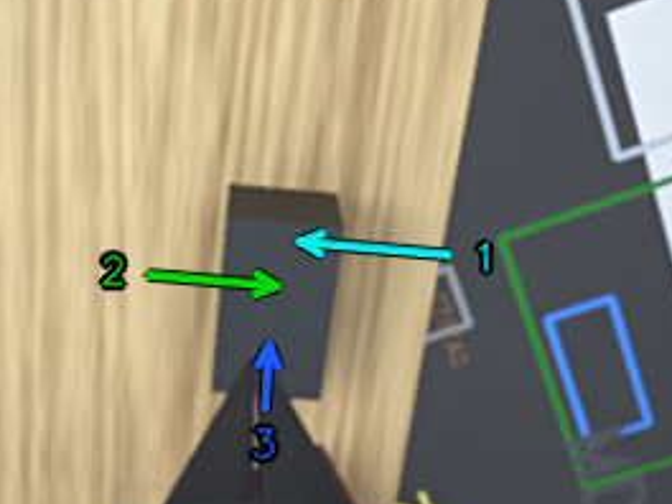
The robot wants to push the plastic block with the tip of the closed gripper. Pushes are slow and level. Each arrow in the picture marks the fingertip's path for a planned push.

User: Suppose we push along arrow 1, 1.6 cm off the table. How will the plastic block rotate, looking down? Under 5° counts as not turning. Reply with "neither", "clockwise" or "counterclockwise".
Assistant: counterclockwise
